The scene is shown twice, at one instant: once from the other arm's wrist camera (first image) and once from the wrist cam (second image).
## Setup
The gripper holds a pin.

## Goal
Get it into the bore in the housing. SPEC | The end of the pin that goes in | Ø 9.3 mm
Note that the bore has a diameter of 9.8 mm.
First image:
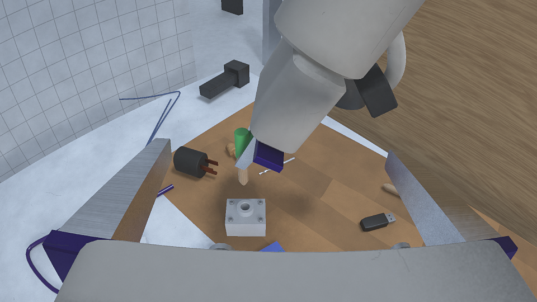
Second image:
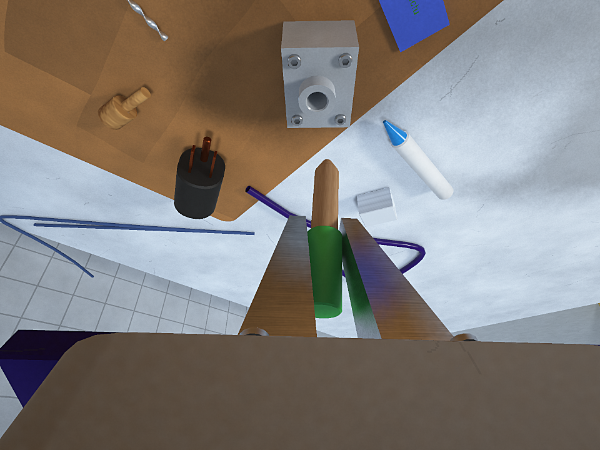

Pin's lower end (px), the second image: (327,162)
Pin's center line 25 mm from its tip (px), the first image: (242,164)
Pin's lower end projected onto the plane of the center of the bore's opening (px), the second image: (324,100)
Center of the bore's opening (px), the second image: (317,101)
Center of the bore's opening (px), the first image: (245,206)
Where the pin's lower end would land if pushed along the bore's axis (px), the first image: (245,208)
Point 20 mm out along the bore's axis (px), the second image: (317,129)
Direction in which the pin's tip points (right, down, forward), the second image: [0.07, -0.82, 0.57]
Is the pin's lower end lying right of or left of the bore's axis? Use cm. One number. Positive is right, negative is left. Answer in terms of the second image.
0.3
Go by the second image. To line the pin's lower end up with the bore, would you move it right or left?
Left
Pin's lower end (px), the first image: (243,183)
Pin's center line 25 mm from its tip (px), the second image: (325,212)
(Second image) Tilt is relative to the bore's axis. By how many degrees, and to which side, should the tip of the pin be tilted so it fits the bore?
4° to the left
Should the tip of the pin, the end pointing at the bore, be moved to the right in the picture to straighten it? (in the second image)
No
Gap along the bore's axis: 4.1 cm
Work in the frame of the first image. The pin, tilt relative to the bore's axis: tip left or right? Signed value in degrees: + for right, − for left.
-1
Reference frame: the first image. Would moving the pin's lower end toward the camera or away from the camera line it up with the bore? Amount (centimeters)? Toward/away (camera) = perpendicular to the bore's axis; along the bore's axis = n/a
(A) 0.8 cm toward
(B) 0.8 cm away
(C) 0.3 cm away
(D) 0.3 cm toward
C
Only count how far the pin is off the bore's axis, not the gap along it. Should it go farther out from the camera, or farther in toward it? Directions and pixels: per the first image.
Farther out from the camera, 3 mm.
